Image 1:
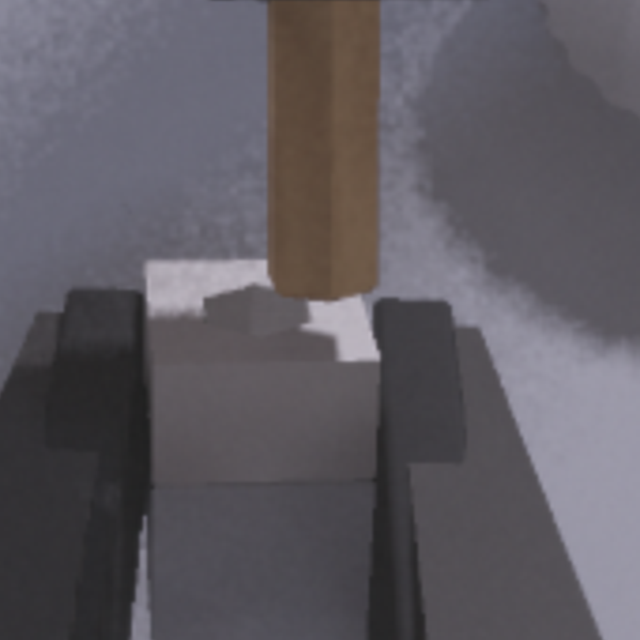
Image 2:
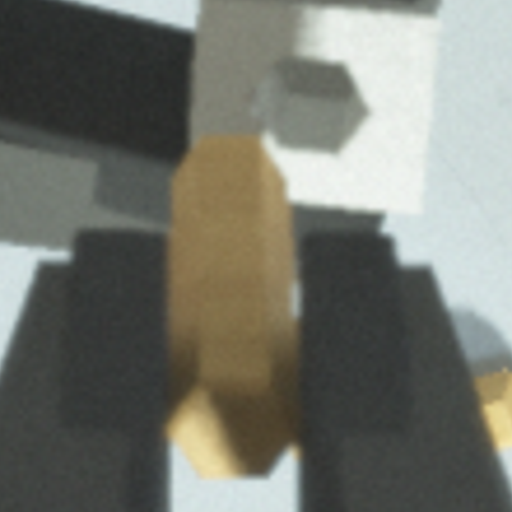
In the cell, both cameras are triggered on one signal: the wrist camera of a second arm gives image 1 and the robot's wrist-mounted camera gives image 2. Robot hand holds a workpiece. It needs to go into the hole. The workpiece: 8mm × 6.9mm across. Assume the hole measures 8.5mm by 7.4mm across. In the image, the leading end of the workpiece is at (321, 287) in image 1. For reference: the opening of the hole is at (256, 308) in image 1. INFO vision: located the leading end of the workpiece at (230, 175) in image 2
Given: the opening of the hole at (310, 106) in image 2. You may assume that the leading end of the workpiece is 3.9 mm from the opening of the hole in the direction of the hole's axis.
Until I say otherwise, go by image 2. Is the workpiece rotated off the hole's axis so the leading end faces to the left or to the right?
Left

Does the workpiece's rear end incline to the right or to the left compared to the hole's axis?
Right

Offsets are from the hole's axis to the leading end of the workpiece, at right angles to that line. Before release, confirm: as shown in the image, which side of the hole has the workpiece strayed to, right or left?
Left

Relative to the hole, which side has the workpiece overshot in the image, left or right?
Left

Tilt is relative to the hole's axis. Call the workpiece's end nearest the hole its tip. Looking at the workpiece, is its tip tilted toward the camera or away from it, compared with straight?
away

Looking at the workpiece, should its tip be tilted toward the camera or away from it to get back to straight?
toward

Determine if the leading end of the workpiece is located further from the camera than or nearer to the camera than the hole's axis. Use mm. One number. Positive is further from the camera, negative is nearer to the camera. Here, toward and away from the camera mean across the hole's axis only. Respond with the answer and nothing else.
+4.6
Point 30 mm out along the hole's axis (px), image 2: (260, 349)
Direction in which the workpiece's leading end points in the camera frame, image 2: [0.02, -0.42, 0.91]
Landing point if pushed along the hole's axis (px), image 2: (237, 148)
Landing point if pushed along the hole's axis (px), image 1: (320, 338)

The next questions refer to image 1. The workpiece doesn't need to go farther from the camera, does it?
Yes, it does.

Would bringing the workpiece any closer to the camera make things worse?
Yes

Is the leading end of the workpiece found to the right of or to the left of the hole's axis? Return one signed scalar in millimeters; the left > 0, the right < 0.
-4.5

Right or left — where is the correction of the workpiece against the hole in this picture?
Left
